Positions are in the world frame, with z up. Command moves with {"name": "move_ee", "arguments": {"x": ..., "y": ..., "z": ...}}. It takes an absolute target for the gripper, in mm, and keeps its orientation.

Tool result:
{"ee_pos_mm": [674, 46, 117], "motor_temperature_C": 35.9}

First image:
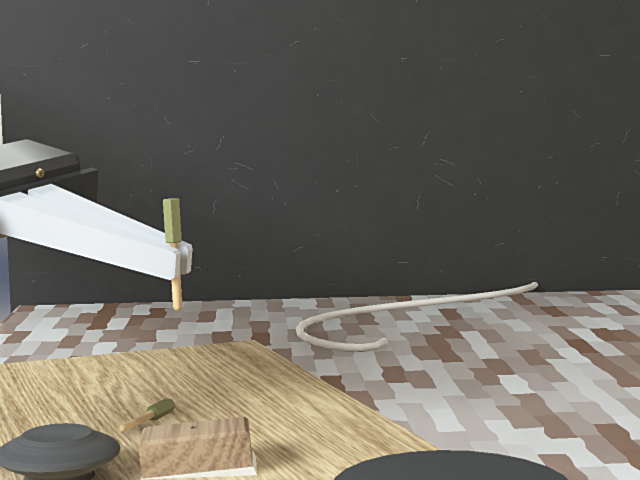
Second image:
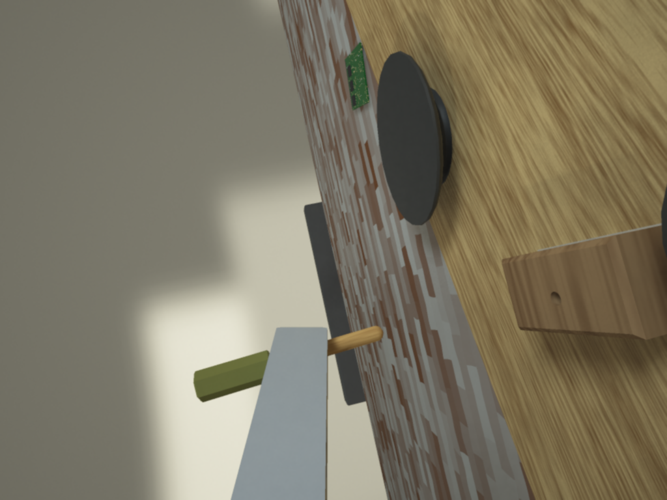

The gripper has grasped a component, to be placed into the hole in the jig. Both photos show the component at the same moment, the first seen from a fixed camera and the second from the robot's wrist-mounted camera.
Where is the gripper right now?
[674, 46, 117]

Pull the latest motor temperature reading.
35.9 C

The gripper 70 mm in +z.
{"name": "move_ee", "arguments": {"x": 674, "y": 46, "z": 187}}
